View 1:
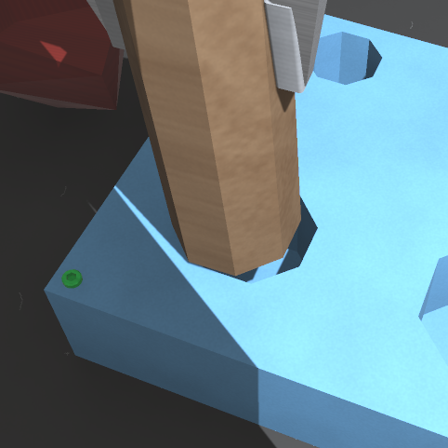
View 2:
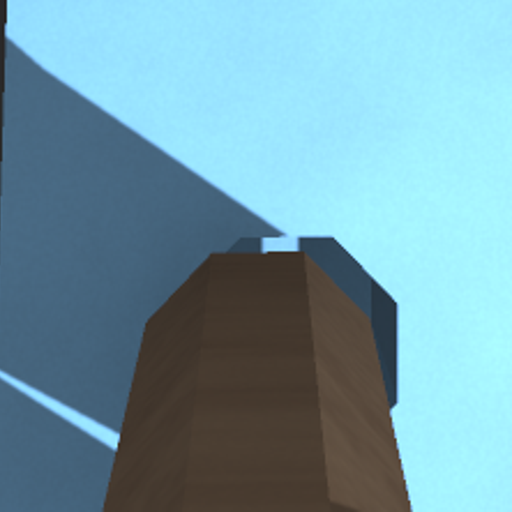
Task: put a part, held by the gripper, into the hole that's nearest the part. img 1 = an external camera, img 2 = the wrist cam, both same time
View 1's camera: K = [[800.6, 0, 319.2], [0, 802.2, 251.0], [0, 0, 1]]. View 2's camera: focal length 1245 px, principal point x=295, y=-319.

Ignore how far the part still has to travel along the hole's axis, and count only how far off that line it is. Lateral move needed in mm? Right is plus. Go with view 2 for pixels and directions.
4.3 mm

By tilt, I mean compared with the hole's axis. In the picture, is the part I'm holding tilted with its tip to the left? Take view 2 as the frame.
No

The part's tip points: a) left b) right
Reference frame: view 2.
b
